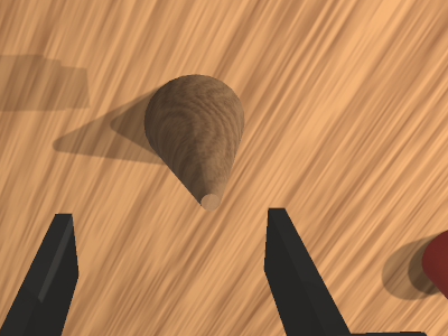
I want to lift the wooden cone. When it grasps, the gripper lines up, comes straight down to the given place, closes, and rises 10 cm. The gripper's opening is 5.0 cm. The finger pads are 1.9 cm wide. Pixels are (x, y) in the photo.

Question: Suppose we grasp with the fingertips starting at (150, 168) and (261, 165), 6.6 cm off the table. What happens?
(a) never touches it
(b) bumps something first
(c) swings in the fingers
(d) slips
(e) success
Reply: e
